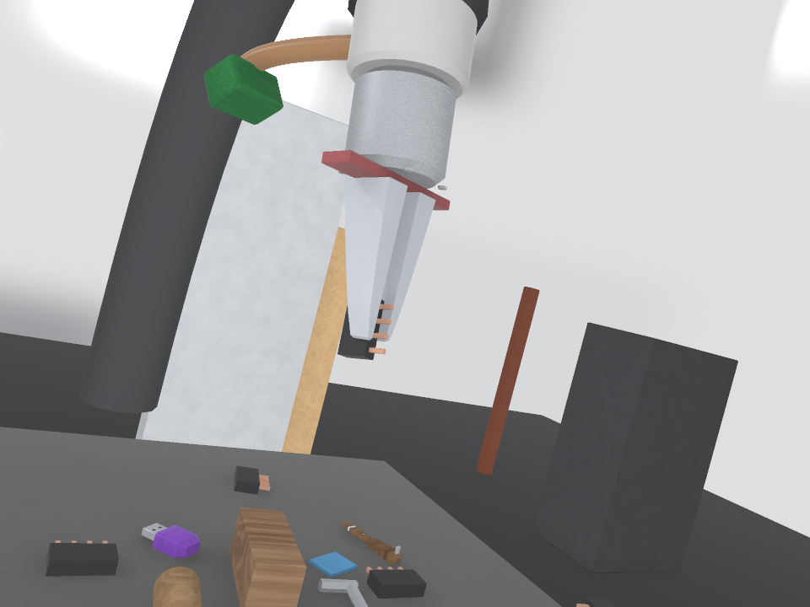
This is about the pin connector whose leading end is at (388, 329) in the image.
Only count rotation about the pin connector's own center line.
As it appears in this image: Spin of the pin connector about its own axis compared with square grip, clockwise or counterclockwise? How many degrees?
10° clockwise
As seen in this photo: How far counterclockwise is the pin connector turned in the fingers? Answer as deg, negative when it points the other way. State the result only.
-10
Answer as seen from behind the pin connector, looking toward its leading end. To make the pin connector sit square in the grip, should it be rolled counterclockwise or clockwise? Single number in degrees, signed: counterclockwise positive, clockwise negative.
-10
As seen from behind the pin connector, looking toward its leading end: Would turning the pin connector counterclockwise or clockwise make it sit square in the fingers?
Clockwise
